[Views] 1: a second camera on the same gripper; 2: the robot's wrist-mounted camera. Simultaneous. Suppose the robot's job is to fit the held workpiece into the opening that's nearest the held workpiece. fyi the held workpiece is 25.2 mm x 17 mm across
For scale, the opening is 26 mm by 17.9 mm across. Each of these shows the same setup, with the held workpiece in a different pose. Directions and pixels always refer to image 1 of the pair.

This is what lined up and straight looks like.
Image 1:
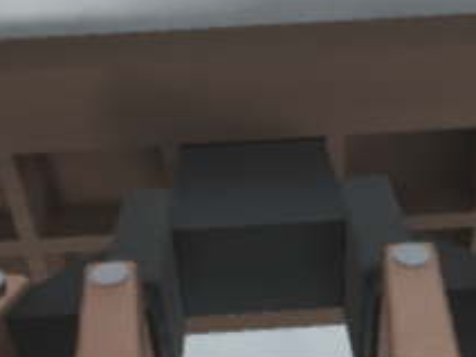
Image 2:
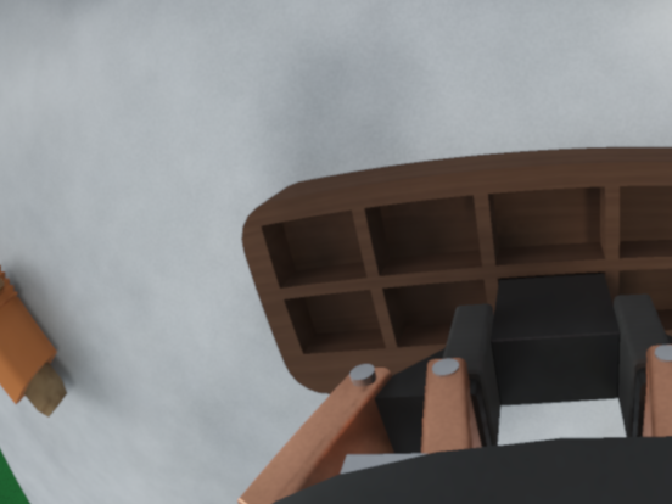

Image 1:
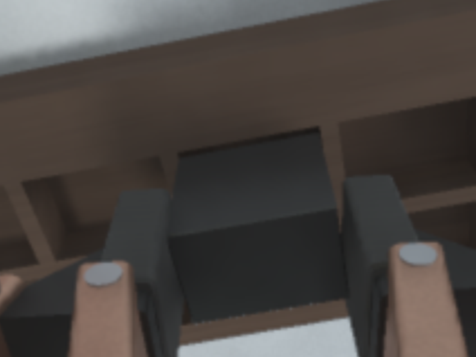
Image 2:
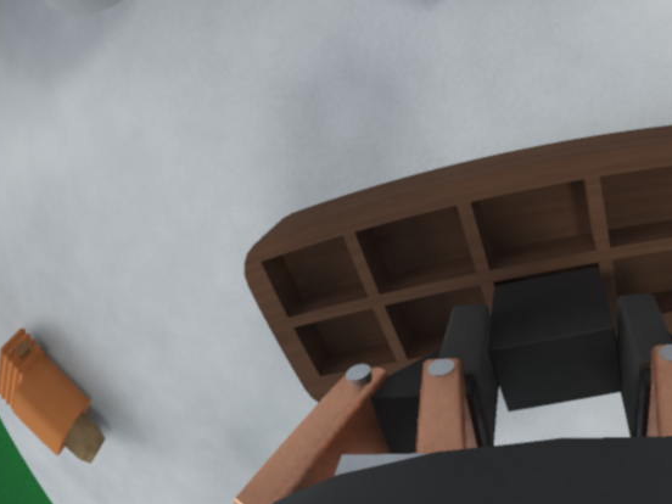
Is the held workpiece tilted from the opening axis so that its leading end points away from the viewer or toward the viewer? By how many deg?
0.5° toward
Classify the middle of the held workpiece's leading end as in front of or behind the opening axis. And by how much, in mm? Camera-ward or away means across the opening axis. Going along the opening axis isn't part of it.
0.1 mm behind
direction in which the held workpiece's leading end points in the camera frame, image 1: [-0.04, -0.55, 0.83]
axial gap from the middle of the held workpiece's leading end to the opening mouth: 1.5 mm
